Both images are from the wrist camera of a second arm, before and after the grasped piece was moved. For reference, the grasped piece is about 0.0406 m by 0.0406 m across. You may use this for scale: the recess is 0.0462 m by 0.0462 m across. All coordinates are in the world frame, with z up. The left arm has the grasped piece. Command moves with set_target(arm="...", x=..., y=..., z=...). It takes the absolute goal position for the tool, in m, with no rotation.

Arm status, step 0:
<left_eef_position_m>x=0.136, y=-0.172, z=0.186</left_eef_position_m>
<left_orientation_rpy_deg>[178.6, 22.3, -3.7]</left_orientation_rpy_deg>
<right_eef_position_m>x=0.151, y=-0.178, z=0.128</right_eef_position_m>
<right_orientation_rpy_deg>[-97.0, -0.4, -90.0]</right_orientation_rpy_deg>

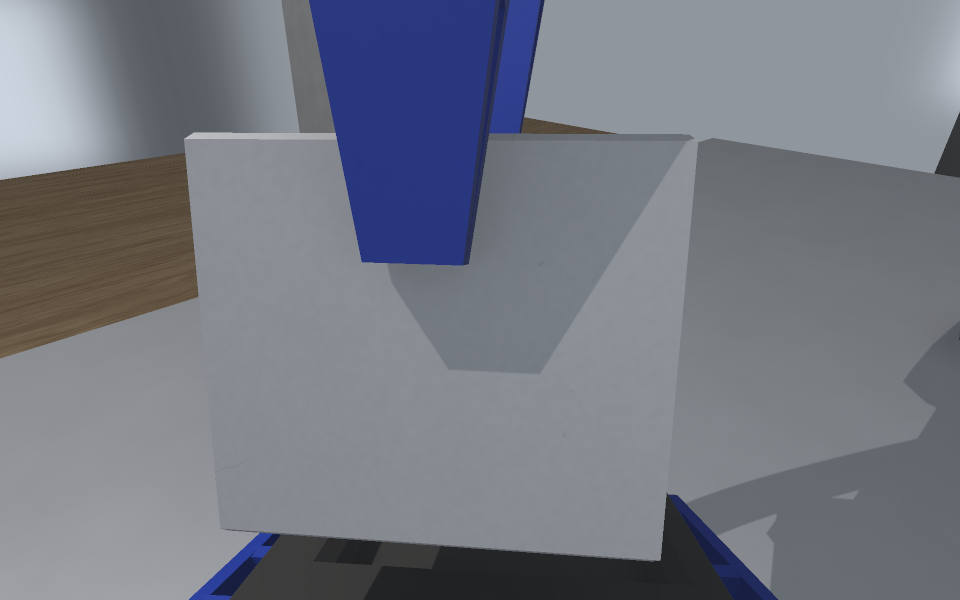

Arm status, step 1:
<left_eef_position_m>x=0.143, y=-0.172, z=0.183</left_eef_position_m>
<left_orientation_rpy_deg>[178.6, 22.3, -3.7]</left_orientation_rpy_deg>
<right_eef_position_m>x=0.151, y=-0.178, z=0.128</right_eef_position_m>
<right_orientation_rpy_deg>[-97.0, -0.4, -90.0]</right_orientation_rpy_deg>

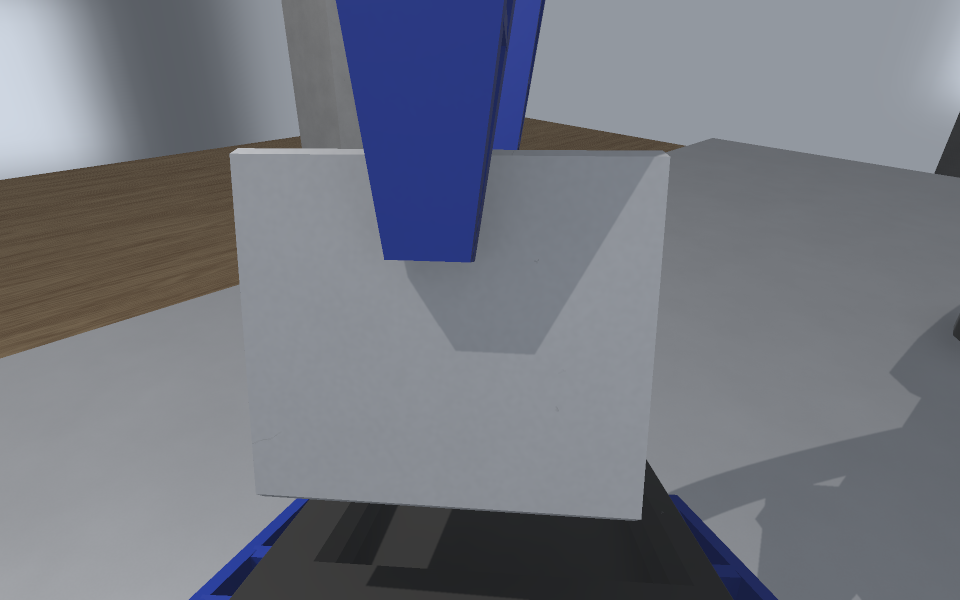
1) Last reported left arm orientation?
[178.6, 22.3, -3.7]
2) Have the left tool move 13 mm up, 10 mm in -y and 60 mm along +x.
set_target(arm="left", x=0.203, y=-0.182, z=0.196)
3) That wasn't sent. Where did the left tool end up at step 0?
x=0.136, y=-0.172, z=0.186
